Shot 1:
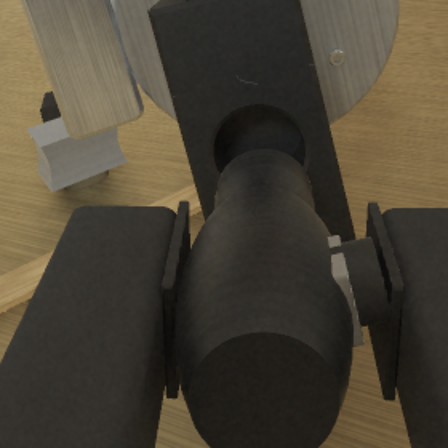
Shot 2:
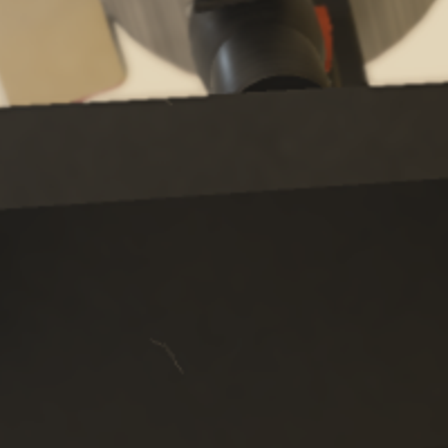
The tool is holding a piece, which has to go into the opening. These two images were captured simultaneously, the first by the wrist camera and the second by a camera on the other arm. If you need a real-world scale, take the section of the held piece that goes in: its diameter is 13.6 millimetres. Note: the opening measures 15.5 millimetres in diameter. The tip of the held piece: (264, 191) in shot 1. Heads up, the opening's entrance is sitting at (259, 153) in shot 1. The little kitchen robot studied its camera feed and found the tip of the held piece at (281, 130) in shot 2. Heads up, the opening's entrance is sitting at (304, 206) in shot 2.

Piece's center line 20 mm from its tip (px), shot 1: (264, 266)
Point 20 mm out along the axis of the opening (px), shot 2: (275, 103)
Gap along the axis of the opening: 15.5 mm
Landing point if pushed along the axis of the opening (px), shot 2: (305, 214)
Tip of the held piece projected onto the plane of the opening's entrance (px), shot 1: (264, 152)
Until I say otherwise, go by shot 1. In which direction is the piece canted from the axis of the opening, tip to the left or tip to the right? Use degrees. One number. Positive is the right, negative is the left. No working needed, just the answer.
0
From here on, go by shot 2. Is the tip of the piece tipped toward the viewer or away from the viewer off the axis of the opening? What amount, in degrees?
0°
